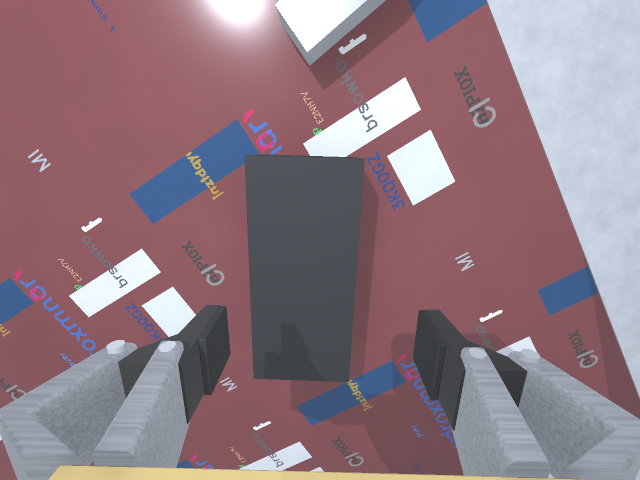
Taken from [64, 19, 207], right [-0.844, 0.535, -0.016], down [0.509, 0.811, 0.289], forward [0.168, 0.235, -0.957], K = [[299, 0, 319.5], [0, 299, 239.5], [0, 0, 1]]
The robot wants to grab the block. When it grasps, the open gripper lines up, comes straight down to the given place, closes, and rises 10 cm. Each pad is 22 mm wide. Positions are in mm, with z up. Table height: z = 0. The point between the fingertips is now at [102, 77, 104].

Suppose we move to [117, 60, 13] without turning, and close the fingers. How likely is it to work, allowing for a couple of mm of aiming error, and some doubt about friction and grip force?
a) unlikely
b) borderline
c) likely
a
